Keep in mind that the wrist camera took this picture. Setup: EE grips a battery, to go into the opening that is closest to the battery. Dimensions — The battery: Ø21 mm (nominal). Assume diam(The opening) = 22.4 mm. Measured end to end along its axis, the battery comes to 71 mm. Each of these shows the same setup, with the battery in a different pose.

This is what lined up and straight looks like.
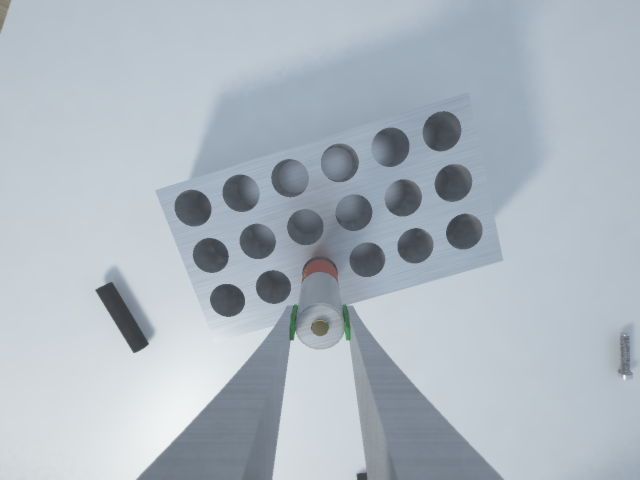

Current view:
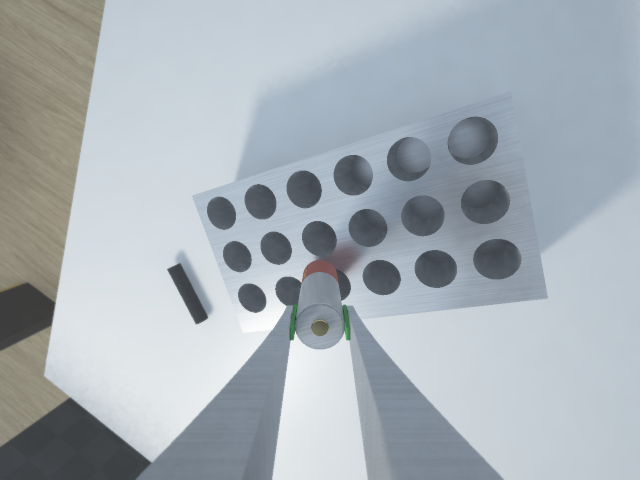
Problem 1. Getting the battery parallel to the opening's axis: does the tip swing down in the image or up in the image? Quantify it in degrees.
6.3° up
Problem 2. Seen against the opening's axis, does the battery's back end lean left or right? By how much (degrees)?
19.3° right
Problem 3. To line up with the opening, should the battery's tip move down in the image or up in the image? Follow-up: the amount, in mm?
7 mm down
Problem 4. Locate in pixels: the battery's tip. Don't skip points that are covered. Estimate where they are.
(319, 276)
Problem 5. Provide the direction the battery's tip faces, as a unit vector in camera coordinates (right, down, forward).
[0.00, -0.20, 0.98]
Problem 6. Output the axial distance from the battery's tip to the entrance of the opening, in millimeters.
4
